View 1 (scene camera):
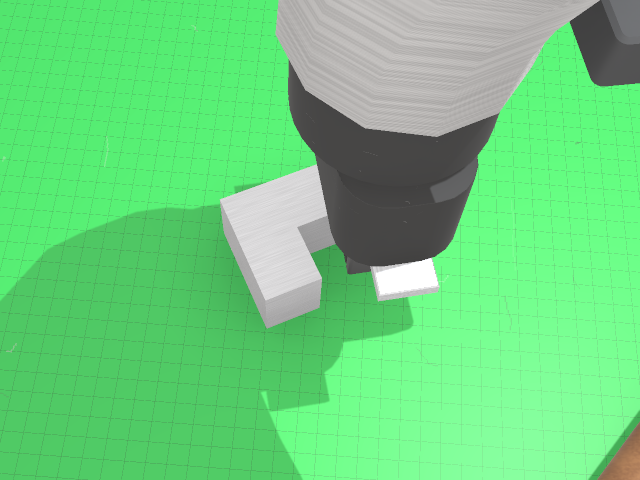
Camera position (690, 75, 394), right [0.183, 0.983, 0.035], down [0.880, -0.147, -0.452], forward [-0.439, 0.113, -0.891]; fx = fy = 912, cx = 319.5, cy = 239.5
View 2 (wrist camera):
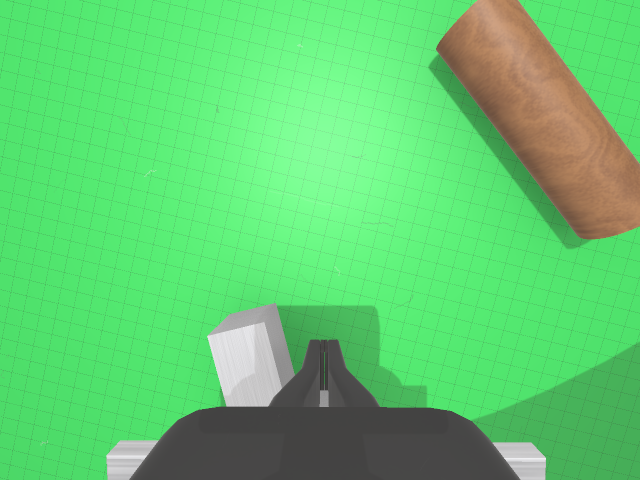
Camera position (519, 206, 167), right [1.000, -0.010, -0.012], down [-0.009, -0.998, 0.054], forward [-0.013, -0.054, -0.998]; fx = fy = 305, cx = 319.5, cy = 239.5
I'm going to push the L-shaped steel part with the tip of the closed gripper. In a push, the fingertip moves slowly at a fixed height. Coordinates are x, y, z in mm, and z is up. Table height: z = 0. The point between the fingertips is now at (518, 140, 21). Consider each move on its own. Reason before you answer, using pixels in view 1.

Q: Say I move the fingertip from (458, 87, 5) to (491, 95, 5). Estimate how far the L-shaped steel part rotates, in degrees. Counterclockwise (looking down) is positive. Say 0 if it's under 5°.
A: Center of mass: (302, 228)
Path: (230, 179) to (256, 236)
Looking along the push, its line passes 19 mm right of the center of mass.
Pushing on the right turns it counterclockwise.
Answer: 23

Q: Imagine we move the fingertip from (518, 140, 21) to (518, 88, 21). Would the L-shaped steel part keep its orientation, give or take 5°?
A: Center of mass: (302, 228)
Path: (364, 257) to (249, 274)
Looking along the push, its line passes 22 mm left of the center of mass.
Pushing on the left turns it clockwise.
Answer: No

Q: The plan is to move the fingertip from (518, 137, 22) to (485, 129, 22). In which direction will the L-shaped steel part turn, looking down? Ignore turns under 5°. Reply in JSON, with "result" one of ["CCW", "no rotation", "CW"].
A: Center of mass: (302, 228)
Path: (355, 258) to (324, 197)
Looking along the push, its line passes 15 mm right of the center of mass.
Pushing on the right turns it counterclockwise.
Answer: {"result": "CCW"}

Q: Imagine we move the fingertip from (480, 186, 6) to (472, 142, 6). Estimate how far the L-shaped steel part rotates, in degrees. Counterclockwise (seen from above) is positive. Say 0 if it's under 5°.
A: Center of mass: (302, 228)
Path: (436, 189) to (346, 187)
Looking along the push, its line passes 29 mm right of the center of mass.
Pushing on the right turns it counterclockwise.
Answer: 14

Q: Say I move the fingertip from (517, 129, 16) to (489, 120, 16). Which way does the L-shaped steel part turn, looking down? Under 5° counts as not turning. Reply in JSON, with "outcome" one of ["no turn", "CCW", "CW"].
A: Center of mass: (302, 228)
Path: (338, 264) to (308, 214)
Looking along the push, its line passes 6 mm right of the center of mass.
Pushing on the right turns it counterclockwise.
Answer: {"outcome": "CCW"}

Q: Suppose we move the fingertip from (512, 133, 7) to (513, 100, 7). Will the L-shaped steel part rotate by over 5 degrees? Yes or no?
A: Center of mass: (302, 228)
Path: (343, 261) to (274, 273)
Looking along the push, its line passes 16 mm left of the center of mass.
Pushing on the left turns it clockwise.
Answer: Yes
